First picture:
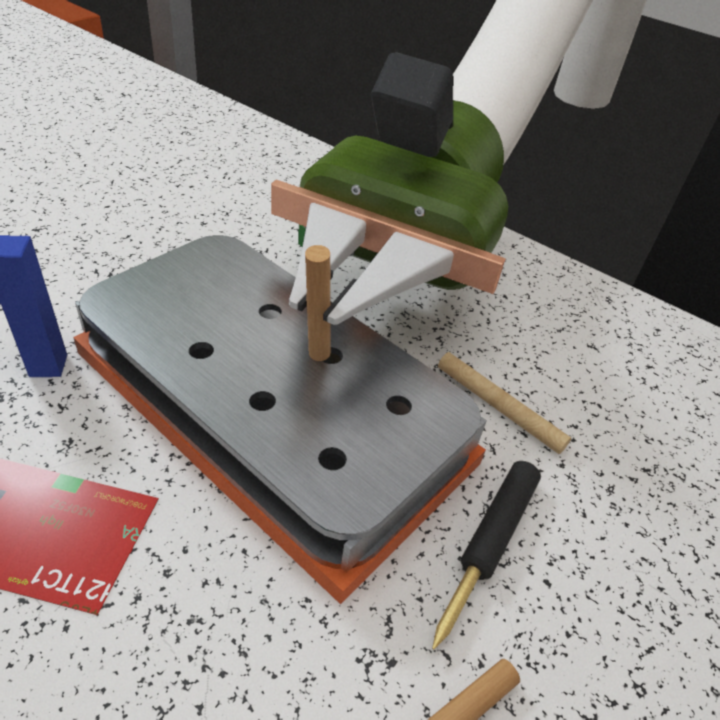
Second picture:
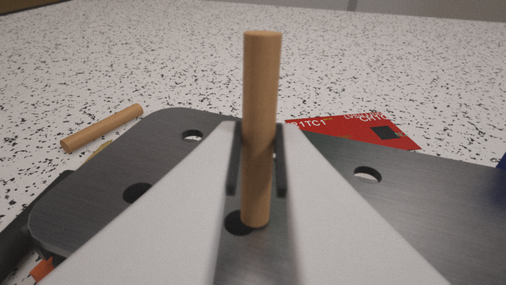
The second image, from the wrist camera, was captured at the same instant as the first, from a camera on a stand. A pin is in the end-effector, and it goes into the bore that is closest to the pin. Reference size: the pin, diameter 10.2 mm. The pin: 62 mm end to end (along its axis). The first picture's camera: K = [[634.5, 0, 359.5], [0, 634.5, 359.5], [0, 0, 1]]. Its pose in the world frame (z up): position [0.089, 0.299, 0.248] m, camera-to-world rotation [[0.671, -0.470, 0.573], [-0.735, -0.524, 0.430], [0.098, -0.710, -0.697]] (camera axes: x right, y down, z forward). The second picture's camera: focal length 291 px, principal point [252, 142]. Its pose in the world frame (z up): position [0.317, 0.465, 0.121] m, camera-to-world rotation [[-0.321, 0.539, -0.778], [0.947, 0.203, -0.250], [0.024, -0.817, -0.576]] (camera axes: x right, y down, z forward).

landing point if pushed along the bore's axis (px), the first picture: [319, 353]
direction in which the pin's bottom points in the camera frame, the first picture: [-0.04, 0.63, 0.78]
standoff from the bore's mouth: 0.08 cm

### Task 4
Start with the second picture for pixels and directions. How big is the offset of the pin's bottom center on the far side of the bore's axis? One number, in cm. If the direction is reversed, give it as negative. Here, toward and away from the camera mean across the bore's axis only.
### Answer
0.17
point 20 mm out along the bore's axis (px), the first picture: [333, 323]
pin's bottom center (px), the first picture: [319, 352]

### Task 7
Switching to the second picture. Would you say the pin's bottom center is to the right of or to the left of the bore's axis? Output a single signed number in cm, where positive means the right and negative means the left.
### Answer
0.51
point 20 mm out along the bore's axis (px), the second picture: [240, 180]
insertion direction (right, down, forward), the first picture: [-0.10, 0.71, 0.70]
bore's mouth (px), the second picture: [240, 222]
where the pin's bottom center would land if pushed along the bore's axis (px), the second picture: [254, 218]
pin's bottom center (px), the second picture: [254, 217]
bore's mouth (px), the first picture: [330, 355]

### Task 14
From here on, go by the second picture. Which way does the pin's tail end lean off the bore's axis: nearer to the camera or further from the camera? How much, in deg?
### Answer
further, 7.5 deg

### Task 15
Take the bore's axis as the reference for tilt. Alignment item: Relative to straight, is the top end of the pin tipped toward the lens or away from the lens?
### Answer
The top end is tipped 7.5° away from the lens.
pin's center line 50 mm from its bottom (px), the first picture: [318, 275]
